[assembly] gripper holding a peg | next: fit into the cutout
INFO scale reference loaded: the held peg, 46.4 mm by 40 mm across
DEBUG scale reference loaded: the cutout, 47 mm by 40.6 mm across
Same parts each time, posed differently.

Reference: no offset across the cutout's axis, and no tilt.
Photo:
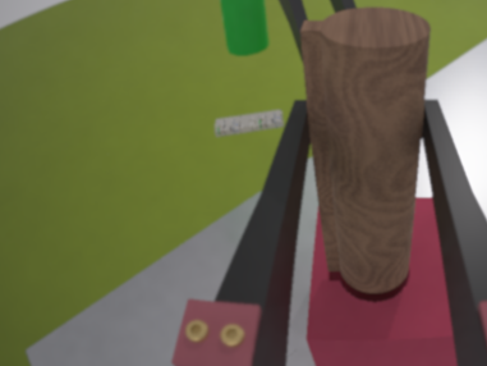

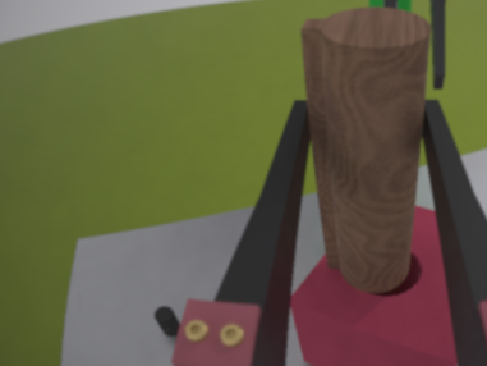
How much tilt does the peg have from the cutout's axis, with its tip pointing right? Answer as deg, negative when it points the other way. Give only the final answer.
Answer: 1

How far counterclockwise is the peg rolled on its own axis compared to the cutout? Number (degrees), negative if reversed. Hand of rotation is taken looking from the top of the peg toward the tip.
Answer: 22

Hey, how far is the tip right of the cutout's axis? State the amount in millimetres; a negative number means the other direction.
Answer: -6.6

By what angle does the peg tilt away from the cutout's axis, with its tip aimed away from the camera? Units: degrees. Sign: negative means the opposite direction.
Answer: 7

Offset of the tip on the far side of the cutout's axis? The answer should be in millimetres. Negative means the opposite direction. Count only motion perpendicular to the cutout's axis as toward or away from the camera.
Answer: 0.7

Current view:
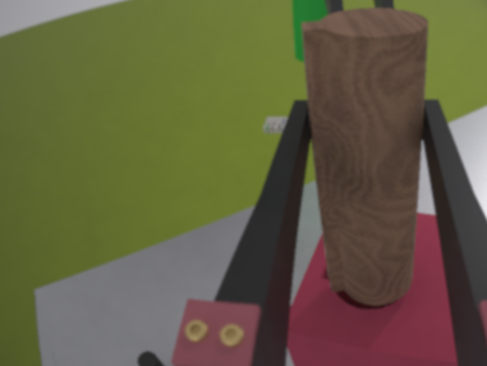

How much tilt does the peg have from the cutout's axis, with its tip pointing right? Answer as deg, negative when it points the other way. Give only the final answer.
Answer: 1

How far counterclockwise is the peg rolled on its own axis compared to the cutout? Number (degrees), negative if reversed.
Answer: 26

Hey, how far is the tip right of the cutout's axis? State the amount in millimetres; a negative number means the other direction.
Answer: 4.1

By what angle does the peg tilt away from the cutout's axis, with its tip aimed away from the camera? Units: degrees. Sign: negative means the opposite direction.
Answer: -2

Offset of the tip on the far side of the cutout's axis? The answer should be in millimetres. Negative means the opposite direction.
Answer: -1.9

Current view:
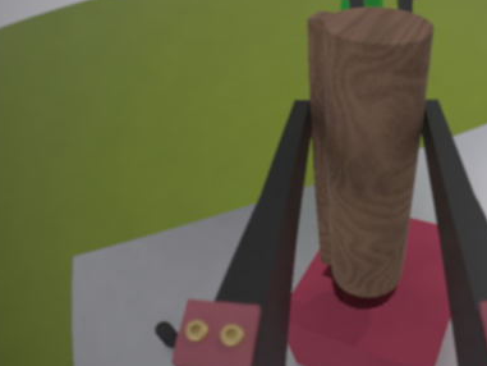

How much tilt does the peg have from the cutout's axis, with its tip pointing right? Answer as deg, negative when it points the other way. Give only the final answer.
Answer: -3

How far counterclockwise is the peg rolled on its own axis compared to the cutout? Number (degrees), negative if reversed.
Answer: 4

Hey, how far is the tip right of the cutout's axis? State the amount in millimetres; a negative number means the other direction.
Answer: 2.2

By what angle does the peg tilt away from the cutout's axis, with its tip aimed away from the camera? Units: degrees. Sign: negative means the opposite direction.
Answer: -1

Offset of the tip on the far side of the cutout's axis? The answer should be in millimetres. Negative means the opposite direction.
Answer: -5.8
